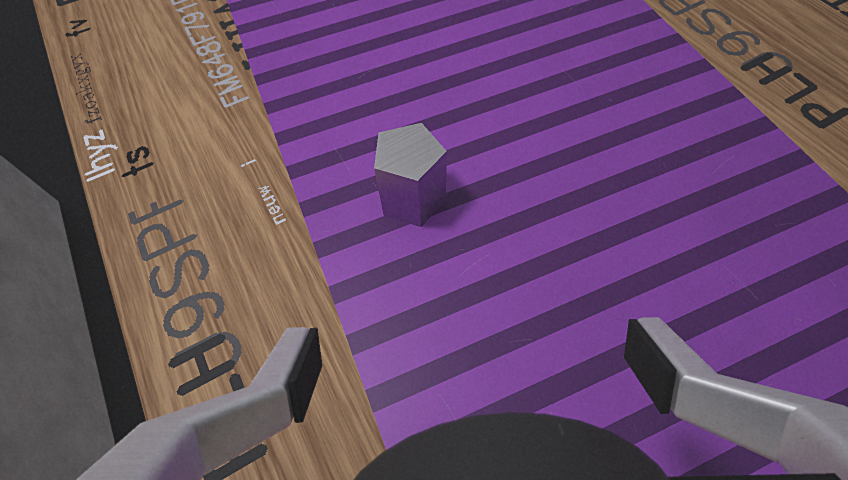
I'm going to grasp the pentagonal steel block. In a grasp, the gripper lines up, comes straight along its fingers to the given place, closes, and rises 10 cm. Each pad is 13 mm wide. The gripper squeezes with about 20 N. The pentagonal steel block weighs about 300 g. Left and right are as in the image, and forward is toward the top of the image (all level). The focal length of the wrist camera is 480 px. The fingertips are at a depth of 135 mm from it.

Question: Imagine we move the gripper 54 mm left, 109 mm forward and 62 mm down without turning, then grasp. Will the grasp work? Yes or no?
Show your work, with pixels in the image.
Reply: Open fingertips: [264, 173] and [432, 168]
Their height above the table: 35 mm
Way in: a finger hits the pentagonal steel block at [433, 164].
Answer: No

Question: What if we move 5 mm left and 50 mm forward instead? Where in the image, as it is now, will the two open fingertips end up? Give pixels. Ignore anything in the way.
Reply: [322, 199] and [580, 190]

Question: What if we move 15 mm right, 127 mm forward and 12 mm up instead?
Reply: [385, 17] and [607, 8]

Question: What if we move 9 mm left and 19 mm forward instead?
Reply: [298, 285] and [583, 277]

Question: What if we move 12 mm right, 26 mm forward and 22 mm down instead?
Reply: [375, 292] and [624, 284]

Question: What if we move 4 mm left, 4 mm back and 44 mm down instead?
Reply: [335, 393] and [575, 387]

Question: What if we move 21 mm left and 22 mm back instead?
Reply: [231, 427] and [560, 419]

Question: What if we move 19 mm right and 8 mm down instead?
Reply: [388, 353] and [680, 345]

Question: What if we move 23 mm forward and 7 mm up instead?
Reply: [323, 261] and [617, 252]
